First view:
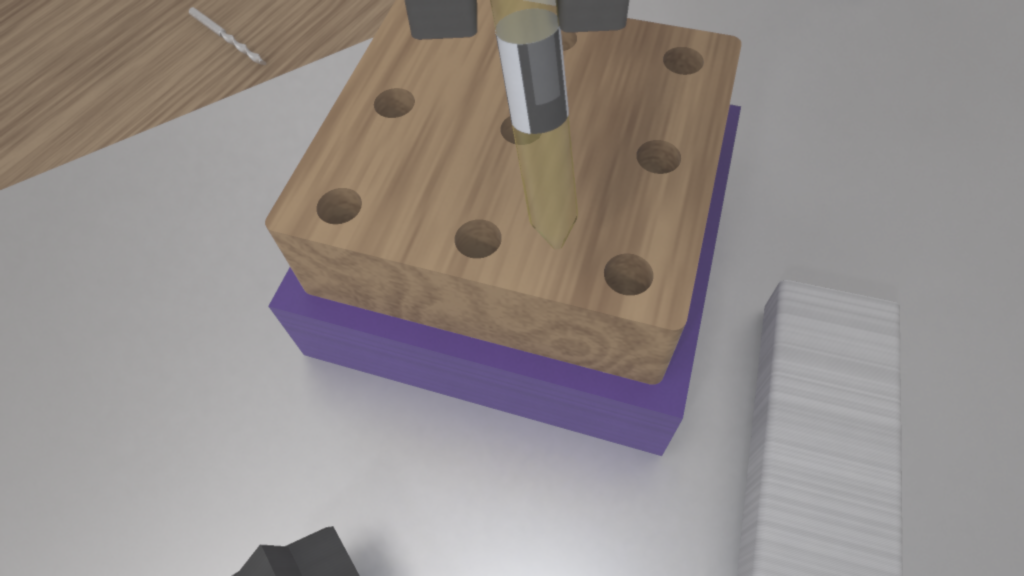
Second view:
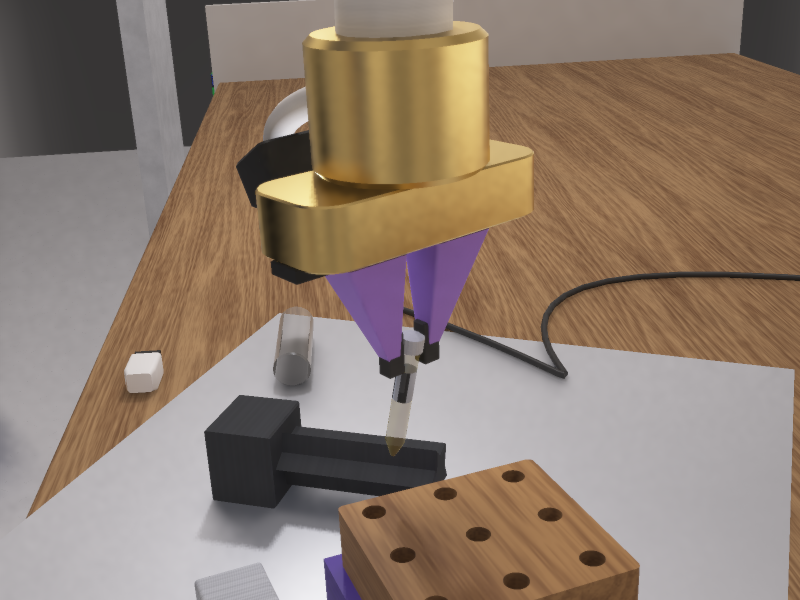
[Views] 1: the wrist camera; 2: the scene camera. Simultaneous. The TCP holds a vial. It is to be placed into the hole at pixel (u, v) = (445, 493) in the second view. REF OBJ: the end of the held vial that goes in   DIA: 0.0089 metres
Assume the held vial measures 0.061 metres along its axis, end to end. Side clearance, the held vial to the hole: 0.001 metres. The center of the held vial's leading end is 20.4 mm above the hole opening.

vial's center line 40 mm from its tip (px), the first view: (531, 58)
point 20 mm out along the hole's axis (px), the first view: (470, 182)
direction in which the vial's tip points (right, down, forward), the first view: [0.14, 0.62, 0.77]
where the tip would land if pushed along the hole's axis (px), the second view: (394, 493)
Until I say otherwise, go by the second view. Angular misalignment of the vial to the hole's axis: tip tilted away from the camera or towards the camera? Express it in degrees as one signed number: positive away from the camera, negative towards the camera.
3
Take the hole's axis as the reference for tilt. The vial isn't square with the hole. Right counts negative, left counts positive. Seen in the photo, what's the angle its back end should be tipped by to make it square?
10°
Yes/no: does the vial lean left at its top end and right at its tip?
no
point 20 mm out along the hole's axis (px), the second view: (444, 455)
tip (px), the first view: (557, 245)
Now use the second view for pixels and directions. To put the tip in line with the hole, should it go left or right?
right
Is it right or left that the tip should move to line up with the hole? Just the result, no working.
right
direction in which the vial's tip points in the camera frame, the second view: [-0.14, 0.90, 0.41]
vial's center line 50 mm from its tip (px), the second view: (408, 358)
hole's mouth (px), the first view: (478, 238)
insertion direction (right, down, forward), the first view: [0.03, 0.50, 0.86]
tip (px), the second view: (392, 454)
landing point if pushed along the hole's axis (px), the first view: (555, 297)
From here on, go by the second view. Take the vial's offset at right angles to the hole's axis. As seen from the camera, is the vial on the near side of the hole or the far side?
far
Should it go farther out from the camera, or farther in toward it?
Farther in toward the camera, 1.8 mm.
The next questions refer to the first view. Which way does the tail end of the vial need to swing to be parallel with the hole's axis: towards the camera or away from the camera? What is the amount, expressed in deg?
towards, 9 degrees
